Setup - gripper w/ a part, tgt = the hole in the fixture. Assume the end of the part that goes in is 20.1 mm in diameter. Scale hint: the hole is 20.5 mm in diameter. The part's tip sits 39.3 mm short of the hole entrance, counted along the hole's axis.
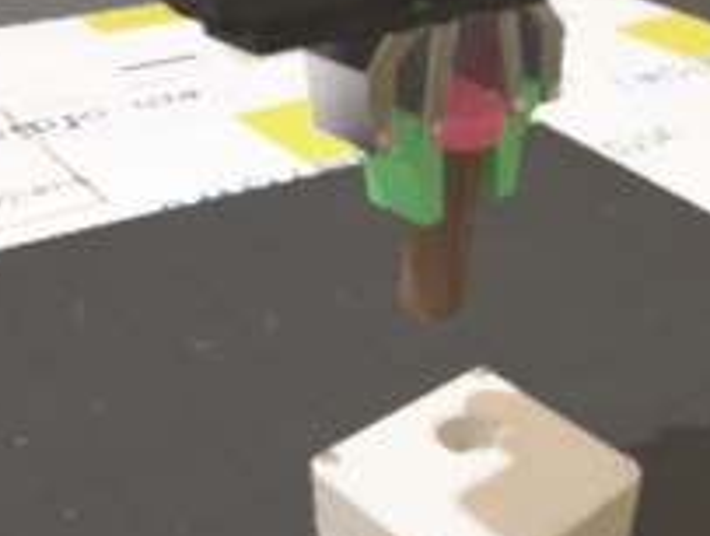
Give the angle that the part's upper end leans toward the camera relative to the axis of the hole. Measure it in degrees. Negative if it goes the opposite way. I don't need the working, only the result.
5
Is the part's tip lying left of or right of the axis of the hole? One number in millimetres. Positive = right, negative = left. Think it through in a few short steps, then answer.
Bottom at (431, 303), hole at (466, 430)
Gap along the axis ≈ 39.3 mm
Pushed straight in, it lands at (429, 402)
Its miss has a component of 37.9 px left
Scale that way ≈ 2.99 px/mm
Offset = 37.9 / 2.99 = 12.7 mm
So: -12.7
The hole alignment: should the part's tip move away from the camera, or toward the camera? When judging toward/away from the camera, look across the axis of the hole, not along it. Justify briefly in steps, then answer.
Bottom at (431, 303), hole at (466, 430)
Gap along the axis ≈ 39.3 mm
Pushed straight in, it lands at (429, 402)
Its miss has a component of 26.9 px away from the camera
Scale that way ≈ 1.86 px/mm
Offset = 26.9 / 1.86 = 14.5 mm
So: Toward
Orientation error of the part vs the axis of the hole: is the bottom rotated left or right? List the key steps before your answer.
Bottom at (431, 303)
50 mm back along its center line: (446, 162)
If it were straight, that would be at (434, 154)
The difference has a component of 13.0 px right
At about 3.53 px/mm, that's 13.0 / 3.53 = 3.7 mm
Its upper end leans asin(3.7 / 50) = 4° that way, so its bottom points left
So: Left
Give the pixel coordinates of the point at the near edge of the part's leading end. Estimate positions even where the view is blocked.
(430, 320)
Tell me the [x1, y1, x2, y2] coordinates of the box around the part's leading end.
[404, 287, 458, 320]
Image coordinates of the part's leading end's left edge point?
(404, 300)
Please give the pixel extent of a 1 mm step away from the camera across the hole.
1.9
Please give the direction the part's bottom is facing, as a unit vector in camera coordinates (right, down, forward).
[-0.14, 0.73, 0.67]
